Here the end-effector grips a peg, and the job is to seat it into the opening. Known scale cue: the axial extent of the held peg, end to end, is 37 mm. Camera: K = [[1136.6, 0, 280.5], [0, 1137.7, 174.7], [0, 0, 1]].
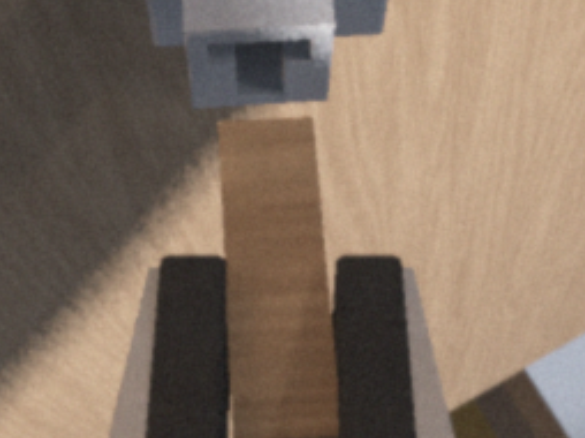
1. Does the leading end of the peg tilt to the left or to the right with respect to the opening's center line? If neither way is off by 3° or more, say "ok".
ok
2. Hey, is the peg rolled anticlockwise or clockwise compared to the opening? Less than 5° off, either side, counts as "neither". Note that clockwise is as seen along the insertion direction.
neither
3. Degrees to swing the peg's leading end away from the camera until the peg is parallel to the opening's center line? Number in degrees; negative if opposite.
0
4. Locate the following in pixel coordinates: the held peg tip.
(265, 139)
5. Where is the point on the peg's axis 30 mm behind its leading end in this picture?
(282, 387)
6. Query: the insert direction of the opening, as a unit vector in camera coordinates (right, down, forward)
[-0.07, -0.90, 0.44]
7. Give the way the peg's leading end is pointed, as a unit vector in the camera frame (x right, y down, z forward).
[-0.07, -0.90, 0.44]
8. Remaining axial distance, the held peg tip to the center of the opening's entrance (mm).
10.0 mm
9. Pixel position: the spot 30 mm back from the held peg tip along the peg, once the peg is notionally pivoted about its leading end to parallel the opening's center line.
(282, 387)
